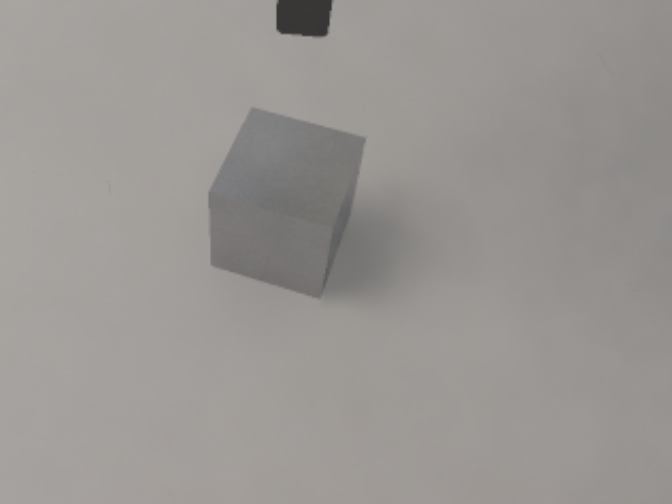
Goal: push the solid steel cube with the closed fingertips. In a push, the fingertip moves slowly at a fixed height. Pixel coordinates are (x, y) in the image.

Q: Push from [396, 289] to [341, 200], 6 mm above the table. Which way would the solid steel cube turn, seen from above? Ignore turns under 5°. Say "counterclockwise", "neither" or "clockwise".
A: counterclockwise
